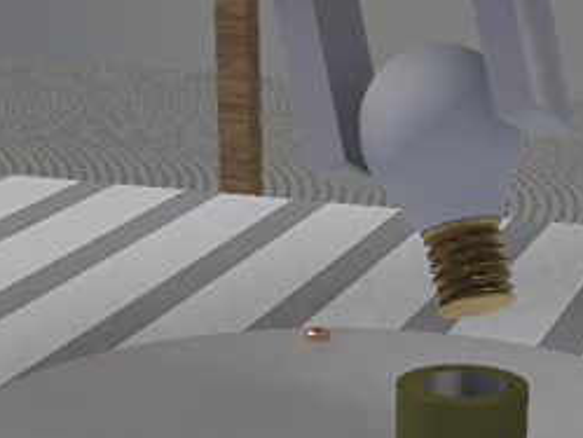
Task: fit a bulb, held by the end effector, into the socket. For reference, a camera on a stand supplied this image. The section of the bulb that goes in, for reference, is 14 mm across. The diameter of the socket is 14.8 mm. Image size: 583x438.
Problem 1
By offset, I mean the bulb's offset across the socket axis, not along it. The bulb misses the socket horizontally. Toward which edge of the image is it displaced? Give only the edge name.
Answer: right
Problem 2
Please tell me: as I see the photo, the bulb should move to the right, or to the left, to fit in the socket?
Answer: To the left
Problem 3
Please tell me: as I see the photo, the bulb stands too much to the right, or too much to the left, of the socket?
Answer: Too much to the right
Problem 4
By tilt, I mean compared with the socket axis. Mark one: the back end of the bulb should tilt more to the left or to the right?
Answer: right
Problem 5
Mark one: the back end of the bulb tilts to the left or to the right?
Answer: left
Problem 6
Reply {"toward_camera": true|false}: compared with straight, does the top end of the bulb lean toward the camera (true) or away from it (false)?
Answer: {"toward_camera": false}
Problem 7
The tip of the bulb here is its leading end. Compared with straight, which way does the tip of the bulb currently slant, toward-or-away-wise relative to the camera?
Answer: Toward the camera
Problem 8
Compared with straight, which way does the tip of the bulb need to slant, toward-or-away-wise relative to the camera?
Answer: Away from the camera
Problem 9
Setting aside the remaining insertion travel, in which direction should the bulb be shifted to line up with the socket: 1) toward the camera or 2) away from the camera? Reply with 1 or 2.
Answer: 2
